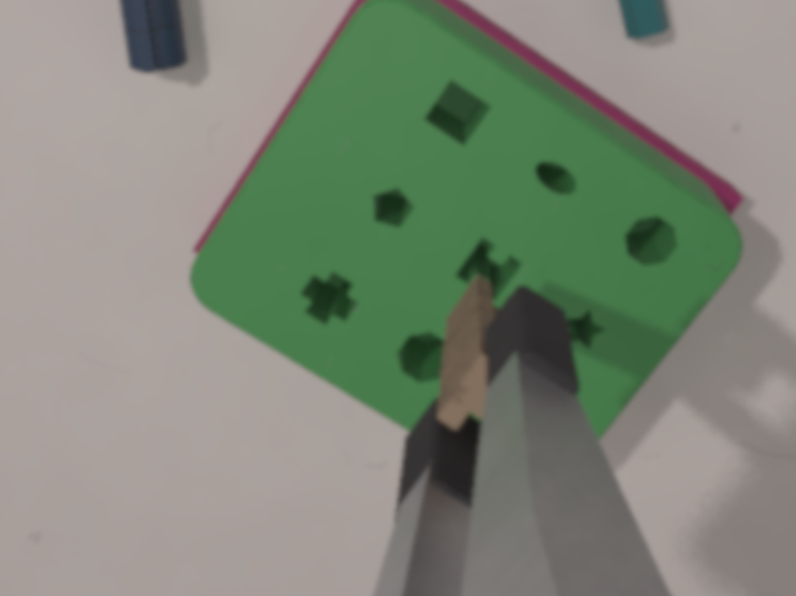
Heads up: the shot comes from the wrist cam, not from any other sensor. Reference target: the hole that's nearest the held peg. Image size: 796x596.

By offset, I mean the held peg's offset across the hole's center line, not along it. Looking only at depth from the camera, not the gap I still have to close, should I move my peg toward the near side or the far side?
Toward the far side.
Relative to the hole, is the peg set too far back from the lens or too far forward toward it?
Too far forward toward the lens, 4.0 mm.
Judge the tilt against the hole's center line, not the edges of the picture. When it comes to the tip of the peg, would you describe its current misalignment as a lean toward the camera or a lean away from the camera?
Away
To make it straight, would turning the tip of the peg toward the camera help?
Yes
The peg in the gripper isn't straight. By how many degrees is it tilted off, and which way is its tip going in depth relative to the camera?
12°, tip away from the camera
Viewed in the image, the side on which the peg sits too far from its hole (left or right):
Left
